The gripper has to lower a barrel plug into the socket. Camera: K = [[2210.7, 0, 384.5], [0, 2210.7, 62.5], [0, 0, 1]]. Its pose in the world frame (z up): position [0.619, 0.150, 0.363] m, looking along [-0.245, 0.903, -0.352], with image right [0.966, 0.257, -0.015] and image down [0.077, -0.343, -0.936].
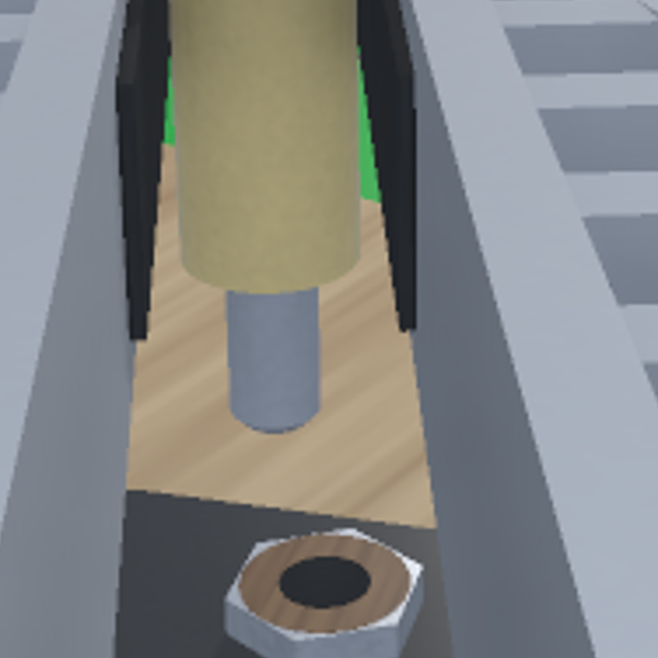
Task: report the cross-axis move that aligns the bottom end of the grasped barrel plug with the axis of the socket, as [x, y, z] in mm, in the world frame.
[2.7, 0.4, 0.0]
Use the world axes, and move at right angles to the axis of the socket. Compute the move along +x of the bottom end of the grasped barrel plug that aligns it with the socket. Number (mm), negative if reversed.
2.7
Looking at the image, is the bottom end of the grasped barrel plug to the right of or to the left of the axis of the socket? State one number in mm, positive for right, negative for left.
-2.7
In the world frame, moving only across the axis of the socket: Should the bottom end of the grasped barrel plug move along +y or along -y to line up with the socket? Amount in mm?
0.4 mm +y
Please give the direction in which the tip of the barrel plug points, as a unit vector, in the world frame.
[-0.01, 0.00, -1.00]
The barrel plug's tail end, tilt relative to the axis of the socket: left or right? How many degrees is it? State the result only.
0 deg
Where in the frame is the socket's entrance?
x=324, y=582
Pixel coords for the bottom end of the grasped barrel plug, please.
x=275, y=417
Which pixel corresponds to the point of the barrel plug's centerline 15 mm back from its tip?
x=268, y=190
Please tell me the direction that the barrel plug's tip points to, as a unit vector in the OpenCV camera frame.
[0.01, 0.94, 0.35]
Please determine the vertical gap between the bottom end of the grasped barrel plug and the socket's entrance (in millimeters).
11.5
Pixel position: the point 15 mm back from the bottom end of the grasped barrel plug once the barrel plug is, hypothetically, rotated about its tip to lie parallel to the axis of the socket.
x=267, y=190
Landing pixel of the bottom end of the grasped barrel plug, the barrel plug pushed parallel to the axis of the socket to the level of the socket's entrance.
x=281, y=579
